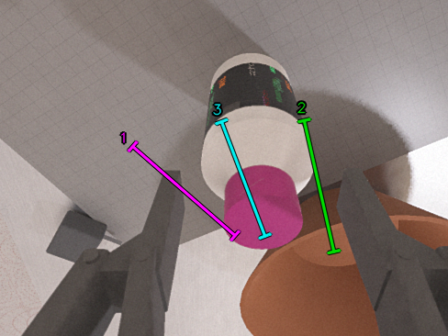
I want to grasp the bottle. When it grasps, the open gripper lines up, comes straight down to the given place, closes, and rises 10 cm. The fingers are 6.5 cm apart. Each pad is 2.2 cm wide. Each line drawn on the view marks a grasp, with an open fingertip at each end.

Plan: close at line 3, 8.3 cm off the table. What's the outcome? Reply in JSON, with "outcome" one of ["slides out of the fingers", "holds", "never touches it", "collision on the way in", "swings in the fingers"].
{"outcome": "holds"}
